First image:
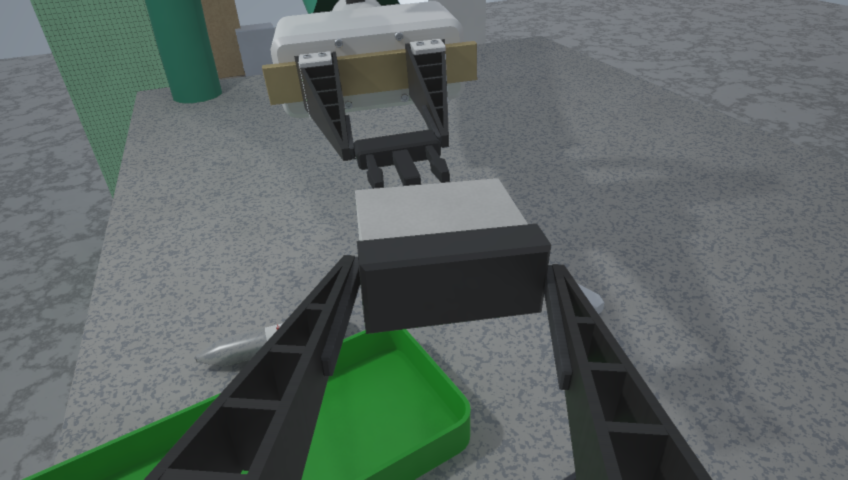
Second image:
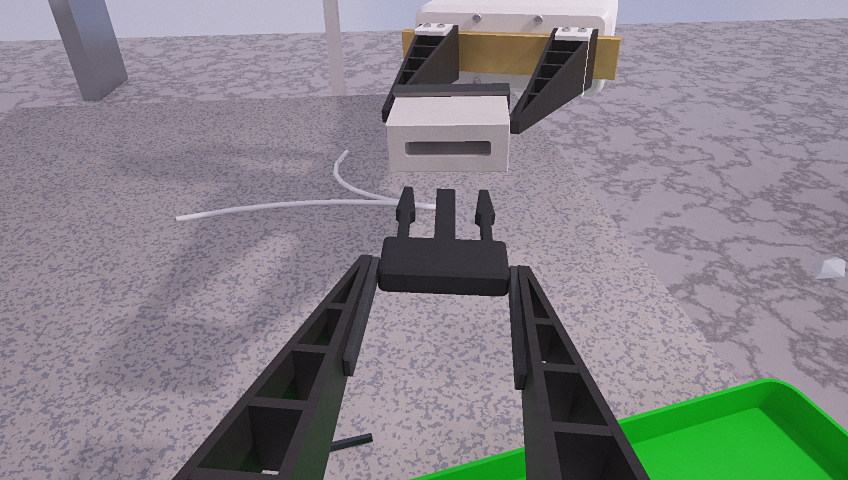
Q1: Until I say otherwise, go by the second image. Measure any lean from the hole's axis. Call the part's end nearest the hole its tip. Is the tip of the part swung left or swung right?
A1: It's swung left.
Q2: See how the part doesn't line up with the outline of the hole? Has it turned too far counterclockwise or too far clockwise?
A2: clockwise
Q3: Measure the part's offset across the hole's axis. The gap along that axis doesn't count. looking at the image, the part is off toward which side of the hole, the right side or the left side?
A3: the right side
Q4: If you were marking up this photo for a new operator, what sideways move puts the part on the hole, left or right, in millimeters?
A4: Left, 1.0 mm
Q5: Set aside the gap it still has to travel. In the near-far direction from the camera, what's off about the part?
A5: It's too far from the camera.
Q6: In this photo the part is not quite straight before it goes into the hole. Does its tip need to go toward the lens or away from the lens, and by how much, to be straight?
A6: Away from the lens, 3°
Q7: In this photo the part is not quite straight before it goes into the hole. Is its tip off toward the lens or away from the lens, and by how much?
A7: Toward the lens, 3°
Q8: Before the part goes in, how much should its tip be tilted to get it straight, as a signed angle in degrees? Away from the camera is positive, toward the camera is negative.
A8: +3°
